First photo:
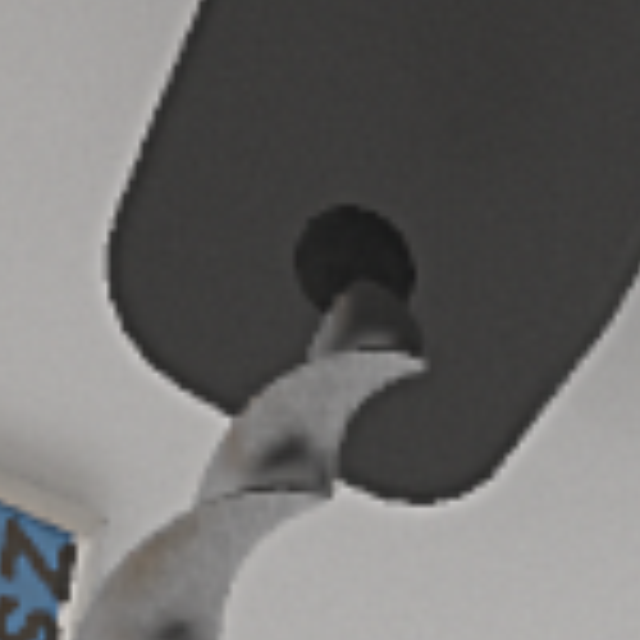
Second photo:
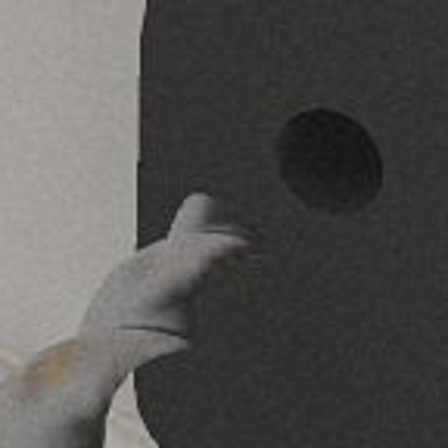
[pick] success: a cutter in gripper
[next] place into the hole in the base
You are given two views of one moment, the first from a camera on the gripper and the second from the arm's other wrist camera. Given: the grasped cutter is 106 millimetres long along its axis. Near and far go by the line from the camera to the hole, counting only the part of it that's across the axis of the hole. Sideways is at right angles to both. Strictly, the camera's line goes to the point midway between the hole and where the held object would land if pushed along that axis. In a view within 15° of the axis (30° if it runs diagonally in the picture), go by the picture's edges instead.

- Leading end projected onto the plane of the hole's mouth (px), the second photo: (257, 187)
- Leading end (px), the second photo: (228, 226)
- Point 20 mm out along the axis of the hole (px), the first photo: (254, 363)

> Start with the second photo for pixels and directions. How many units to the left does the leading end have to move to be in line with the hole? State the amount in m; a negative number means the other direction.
-0.0083

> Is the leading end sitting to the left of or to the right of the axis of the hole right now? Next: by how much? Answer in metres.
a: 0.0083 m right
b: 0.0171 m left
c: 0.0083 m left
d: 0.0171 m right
c

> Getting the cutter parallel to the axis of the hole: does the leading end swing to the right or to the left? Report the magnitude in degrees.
Left, 4 degrees

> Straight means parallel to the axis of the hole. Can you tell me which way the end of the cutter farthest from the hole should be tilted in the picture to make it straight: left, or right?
Right
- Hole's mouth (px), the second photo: (330, 163)

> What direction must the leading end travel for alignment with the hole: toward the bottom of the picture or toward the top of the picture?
Up

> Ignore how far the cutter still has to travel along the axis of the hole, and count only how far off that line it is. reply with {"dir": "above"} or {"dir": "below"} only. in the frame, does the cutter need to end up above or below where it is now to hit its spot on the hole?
{"dir": "above"}

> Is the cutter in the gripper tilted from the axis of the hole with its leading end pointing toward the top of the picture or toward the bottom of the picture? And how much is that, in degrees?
Up, 1 degree

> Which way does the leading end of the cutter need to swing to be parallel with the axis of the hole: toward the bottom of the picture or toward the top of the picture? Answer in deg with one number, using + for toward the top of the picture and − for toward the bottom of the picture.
-1
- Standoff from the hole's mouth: 0.0128 m
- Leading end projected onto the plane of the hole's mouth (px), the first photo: (447, 265)
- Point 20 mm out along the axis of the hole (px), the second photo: (289, 224)
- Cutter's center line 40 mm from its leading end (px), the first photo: (201, 568)
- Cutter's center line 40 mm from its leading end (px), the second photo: (74, 396)
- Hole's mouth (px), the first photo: (354, 267)
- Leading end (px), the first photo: (390, 324)
